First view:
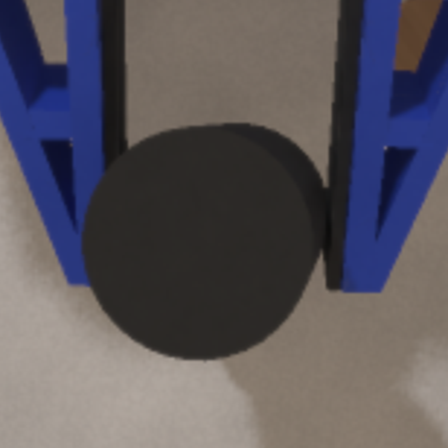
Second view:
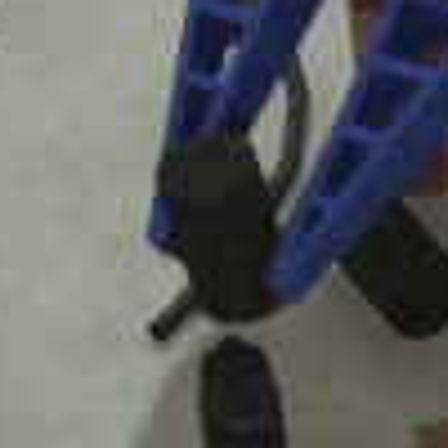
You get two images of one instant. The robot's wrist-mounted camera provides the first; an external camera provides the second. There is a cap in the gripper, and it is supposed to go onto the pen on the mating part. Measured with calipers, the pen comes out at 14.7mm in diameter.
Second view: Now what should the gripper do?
Tilt the cap's tail end 8° right, pivoting on its leading end. Move the cap 4.3 mm left and 0.7 mm closer to the camera. Then slide it straight on.
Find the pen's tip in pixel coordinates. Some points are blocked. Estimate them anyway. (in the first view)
(210, 242)
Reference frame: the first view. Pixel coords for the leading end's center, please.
(238, 214)
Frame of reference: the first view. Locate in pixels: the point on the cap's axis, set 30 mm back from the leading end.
(197, 244)
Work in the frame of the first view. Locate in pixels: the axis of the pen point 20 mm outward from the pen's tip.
(208, 248)
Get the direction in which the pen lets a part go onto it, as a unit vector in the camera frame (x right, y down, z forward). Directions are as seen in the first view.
[0.01, -0.06, 1.00]
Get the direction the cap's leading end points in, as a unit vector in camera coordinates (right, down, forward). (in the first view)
[0.13, -0.13, 0.98]
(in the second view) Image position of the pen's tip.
(230, 342)
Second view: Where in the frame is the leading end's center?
(246, 290)
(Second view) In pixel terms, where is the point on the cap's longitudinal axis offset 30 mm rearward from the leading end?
(206, 169)
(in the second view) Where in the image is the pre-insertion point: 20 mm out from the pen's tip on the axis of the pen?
(219, 263)
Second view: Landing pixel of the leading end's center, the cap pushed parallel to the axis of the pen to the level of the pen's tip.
(253, 336)
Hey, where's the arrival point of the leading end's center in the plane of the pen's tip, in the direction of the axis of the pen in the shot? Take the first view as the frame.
(237, 214)
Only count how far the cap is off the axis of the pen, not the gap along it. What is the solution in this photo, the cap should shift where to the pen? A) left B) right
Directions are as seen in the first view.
A
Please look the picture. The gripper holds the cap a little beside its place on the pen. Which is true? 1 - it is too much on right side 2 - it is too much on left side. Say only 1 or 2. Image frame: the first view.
1
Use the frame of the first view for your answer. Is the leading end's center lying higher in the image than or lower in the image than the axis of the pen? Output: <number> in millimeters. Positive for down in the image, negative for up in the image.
-3.2
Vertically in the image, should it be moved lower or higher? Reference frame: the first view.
Lower
